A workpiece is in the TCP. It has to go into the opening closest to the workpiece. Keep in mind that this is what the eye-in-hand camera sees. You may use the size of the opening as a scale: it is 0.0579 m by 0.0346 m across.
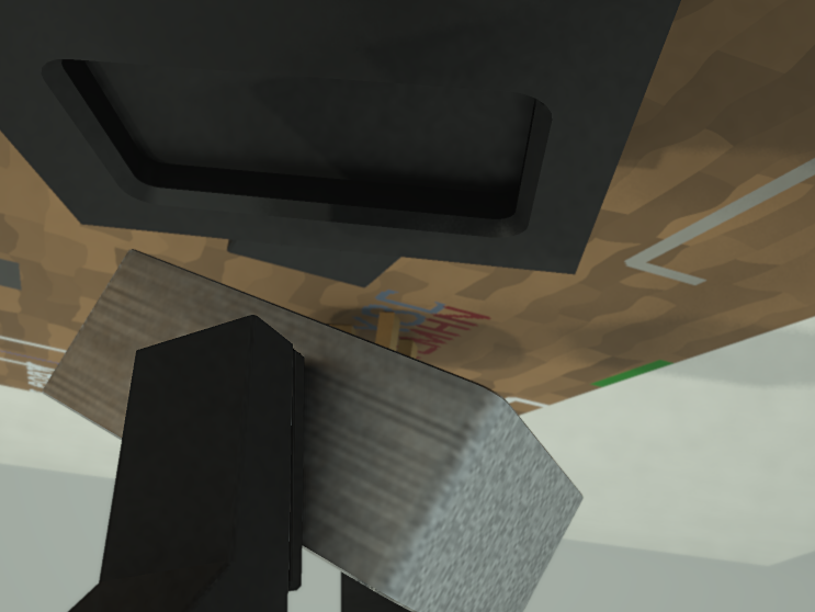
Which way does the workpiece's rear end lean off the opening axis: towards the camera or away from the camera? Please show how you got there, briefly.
If it were straight, the workpiece would be seen about 75° from end-on
It's seen about 80° from end-on
Its rear end leans 80 - 75 = 5° away from the camera, so its leading end points towards the camera
So: Away

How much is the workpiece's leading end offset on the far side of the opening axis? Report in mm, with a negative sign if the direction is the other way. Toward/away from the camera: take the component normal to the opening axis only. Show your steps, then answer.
Leading end at [348, 368], opening at [303, 158]
Gap along the axis ≈ 28.9 mm
Pushed straight in, it lands at [382, 155]
Its miss has a component of 16.3 px towards the camera
Scale that way ≈ 3.65 px/mm
Offset = 16.3 / 3.65 = 4.5 mm
So: -4.5

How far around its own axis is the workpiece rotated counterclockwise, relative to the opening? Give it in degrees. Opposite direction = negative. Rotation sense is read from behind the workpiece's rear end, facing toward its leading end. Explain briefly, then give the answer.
Across its leading end, its midline runs from [198, 305] to [551, 453]
Matched to the opening, that would run from [158, 268] to [559, 480]
So it's rolled about 24° counterclockwise
So: 24

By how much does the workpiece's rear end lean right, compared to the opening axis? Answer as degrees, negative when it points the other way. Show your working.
Leading end at [348, 368]
10 mm back along its center line: [308, 439]
If it were straight, that would be at [336, 448]
The difference has a component of 28.8 px left
At about 8.27 px/mm, that's 28.8 / 8.27 = 3.5 mm
Its rear end leans asin(3.5 / 10) = 20° that way, so its leading end points right
So: -20

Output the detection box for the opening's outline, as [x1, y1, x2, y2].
[49, 67, 537, 233]

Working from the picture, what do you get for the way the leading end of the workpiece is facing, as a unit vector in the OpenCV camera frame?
[0.50, -0.86, 0.12]
